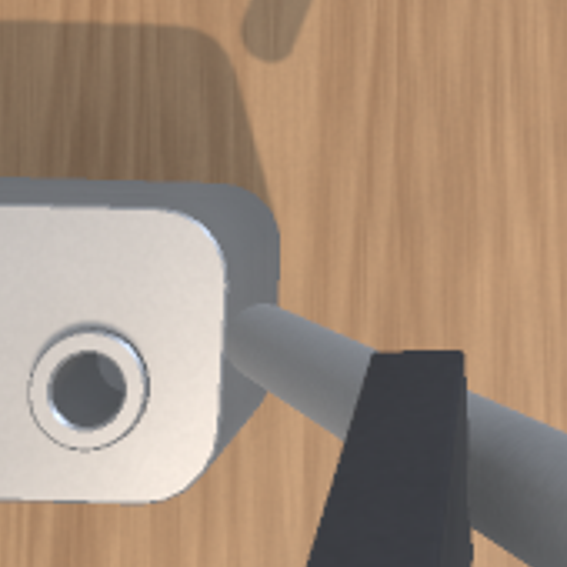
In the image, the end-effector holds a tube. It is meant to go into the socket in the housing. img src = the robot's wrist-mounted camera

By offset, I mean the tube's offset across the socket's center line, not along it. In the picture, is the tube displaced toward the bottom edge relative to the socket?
No
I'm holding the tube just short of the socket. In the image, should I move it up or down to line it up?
down
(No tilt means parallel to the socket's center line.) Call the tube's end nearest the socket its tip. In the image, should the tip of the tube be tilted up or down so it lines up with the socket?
up
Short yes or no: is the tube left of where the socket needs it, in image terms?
No
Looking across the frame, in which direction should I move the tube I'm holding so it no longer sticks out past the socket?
To the left.
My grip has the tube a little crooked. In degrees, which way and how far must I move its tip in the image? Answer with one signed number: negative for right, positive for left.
-19°
